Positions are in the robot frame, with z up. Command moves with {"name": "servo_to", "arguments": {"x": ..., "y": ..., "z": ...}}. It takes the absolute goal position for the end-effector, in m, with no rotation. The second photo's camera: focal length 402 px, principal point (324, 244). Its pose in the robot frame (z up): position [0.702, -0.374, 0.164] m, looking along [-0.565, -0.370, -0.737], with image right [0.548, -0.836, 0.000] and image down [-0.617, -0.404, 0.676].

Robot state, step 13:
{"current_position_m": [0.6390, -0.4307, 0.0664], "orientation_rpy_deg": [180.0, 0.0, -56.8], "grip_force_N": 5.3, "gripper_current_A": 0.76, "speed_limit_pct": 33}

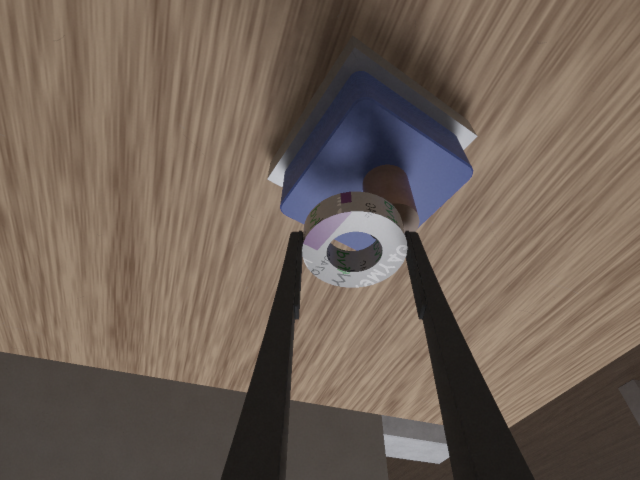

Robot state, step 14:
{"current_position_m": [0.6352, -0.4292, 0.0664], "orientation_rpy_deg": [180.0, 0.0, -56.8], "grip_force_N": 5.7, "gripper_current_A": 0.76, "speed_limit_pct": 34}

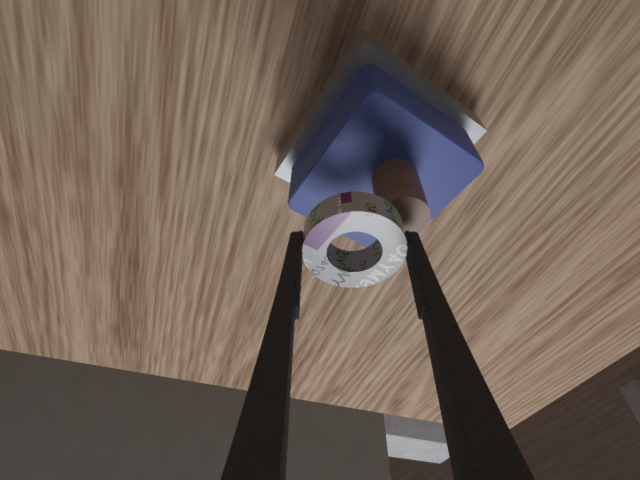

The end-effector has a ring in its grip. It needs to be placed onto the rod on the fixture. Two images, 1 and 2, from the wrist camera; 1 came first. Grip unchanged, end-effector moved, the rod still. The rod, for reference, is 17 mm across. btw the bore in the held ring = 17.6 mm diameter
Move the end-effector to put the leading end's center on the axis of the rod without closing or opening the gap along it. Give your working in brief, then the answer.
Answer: Now at [0.6352, -0.4292, 0.0664]
Move by [0.0130, -0.0112, 0.0000]
x: 0.6352 + 0.0130 = 0.6482
y: -0.4292 - 0.0112 = -0.4404
z: 0.0664 + 0.0000 = 0.0664
Answer: {"name": "servo_to", "arguments": {"x": 0.6482, "y": -0.4404, "z": 0.0664}}
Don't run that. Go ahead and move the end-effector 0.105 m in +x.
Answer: {"name": "servo_to", "arguments": {"x": 0.7402, "y": -0.4292, "z": 0.0664}}
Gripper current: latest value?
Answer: 0.76 A
